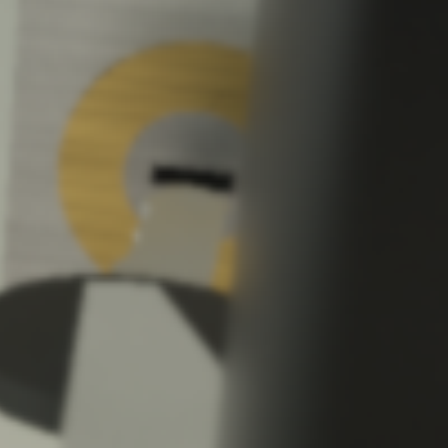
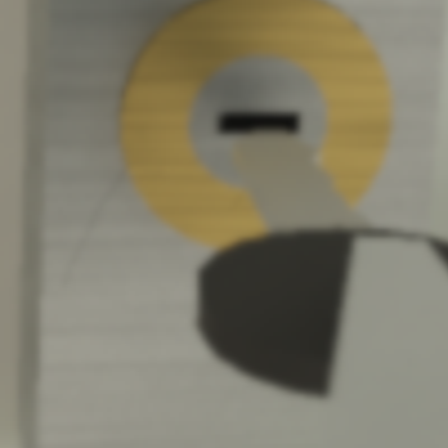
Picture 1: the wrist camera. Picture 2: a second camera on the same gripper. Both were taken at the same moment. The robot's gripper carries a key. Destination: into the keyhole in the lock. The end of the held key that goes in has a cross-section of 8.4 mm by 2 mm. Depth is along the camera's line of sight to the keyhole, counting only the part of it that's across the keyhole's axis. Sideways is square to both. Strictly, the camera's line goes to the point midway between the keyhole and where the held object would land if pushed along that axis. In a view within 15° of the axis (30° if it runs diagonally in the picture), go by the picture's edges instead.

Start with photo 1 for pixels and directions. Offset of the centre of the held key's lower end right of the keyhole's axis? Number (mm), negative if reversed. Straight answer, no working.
-0.1

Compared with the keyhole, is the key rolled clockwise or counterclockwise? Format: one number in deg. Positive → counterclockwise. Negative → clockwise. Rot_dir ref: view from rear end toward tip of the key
0
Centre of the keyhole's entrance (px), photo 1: (193, 179)
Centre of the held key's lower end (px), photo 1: (186, 196)
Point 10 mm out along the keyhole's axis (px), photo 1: (183, 209)
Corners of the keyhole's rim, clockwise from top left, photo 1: (151, 163), (236, 173), (234, 194), (150, 184)
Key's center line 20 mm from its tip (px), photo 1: (164, 265)
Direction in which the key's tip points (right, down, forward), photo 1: [0.20, -0.23, 0.95]
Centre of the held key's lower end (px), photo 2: (269, 141)
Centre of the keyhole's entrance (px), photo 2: (258, 123)
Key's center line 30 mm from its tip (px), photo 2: (337, 257)
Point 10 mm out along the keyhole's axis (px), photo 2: (277, 155)
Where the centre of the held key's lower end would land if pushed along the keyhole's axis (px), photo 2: (259, 123)
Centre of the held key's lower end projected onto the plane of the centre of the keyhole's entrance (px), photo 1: (192, 178)
